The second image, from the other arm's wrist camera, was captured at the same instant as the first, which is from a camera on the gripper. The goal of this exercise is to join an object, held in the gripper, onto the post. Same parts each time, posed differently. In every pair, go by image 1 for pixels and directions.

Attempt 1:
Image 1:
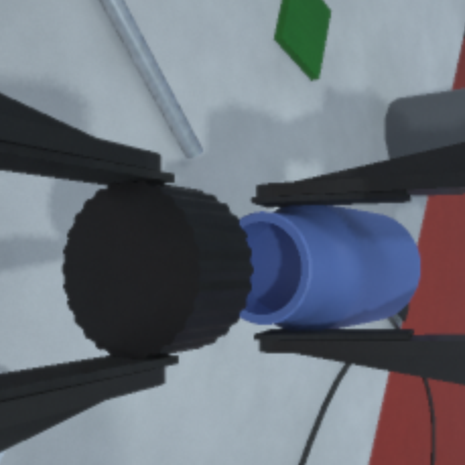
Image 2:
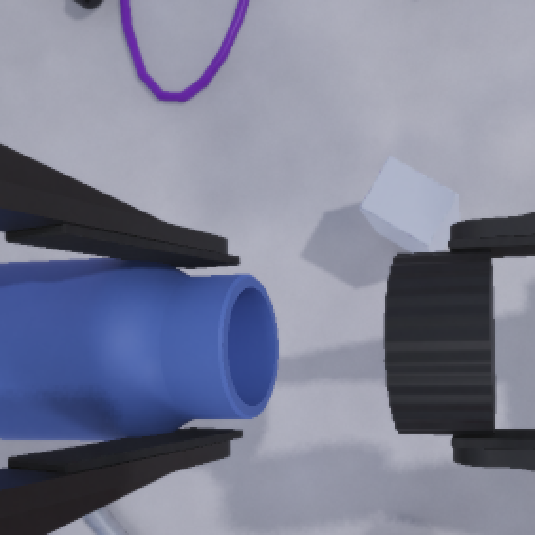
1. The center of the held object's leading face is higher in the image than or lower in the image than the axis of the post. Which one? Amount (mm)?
0 mm
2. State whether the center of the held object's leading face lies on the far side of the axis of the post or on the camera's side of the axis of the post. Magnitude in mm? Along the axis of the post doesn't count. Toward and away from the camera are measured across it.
0 mm

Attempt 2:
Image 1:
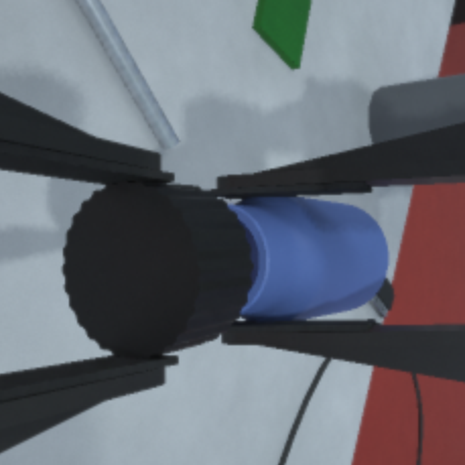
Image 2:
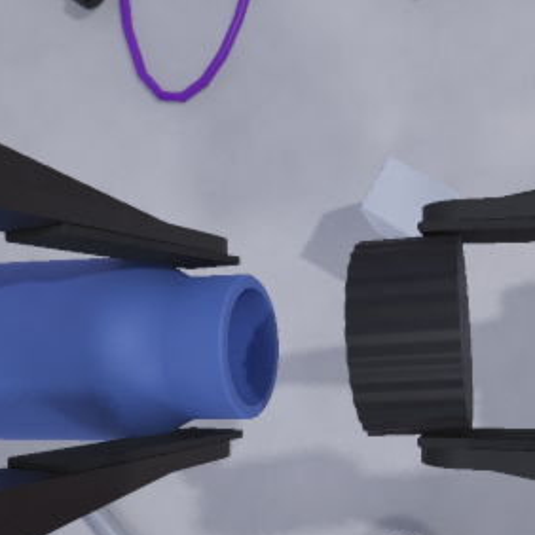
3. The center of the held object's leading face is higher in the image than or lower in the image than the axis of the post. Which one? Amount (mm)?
1 mm lower
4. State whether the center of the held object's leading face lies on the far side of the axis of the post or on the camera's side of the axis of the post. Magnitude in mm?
9 mm to the camera's side

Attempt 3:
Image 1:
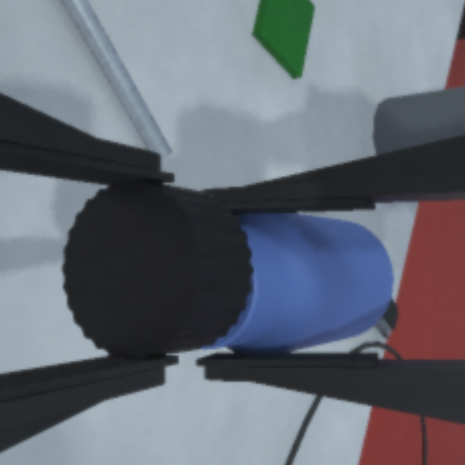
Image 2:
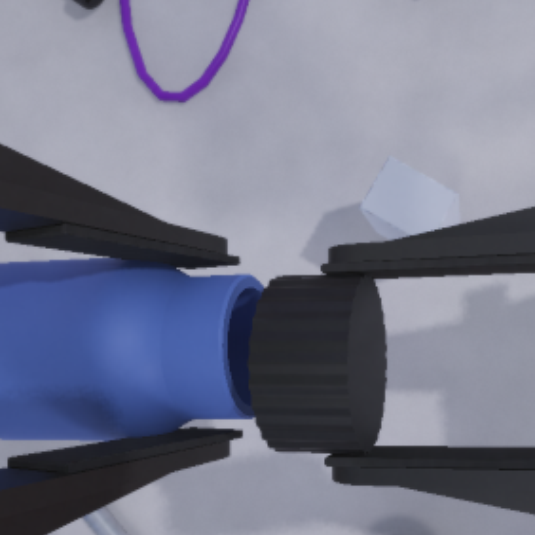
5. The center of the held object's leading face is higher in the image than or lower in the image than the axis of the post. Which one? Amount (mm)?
3 mm higher
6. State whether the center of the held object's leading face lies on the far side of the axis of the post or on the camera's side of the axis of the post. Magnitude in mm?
1 mm to the camera's side

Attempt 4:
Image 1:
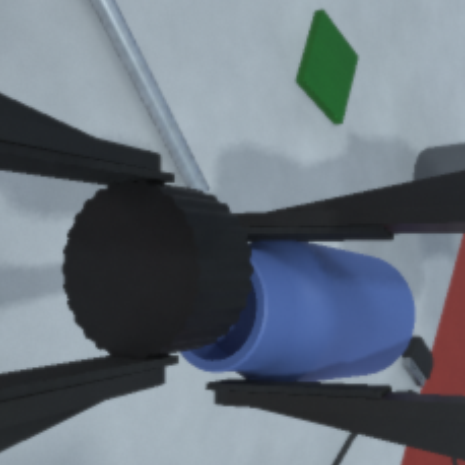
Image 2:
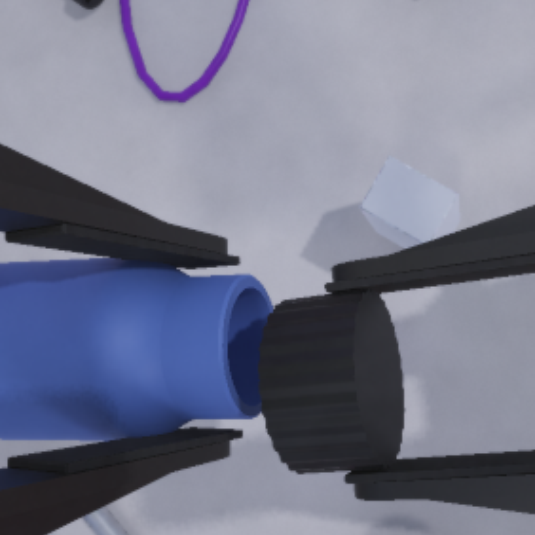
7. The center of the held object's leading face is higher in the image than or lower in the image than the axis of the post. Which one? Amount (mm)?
7 mm higher
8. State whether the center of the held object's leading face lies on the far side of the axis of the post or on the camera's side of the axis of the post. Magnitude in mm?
1 mm to the far side
